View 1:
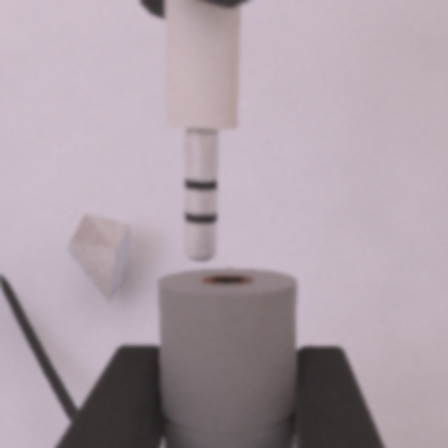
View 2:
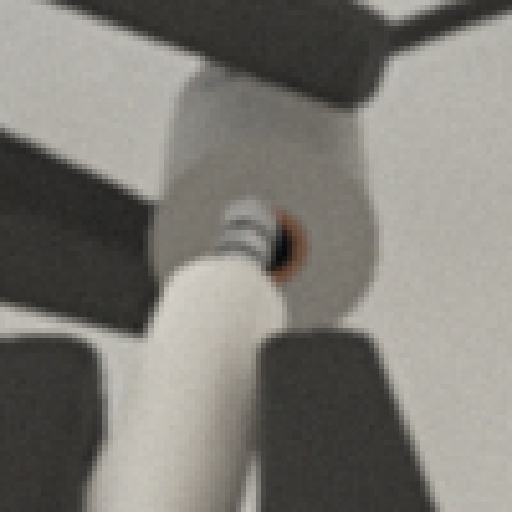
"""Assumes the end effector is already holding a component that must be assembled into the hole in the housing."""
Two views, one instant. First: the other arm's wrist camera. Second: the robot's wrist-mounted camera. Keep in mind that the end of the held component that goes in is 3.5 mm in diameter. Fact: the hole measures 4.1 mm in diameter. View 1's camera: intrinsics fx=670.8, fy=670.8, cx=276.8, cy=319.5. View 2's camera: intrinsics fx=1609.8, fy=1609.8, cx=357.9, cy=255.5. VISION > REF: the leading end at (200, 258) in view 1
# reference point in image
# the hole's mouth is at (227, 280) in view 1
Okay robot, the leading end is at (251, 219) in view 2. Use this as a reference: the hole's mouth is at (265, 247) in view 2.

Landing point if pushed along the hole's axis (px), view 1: (200, 282)
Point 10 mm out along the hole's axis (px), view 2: (265, 310)
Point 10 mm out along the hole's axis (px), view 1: (226, 190)
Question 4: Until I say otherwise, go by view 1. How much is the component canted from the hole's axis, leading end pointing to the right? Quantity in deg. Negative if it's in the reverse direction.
-2.0
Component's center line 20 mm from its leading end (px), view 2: (207, 362)
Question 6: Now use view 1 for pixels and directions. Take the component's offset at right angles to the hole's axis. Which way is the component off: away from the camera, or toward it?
toward
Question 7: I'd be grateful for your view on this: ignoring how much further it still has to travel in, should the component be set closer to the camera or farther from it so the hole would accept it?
farther
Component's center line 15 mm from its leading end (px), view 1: (202, 116)
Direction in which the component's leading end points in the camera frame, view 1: [-0.05, 0.94, 0.35]
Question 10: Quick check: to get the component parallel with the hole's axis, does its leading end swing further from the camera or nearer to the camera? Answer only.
Nearer
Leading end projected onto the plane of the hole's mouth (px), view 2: (252, 203)
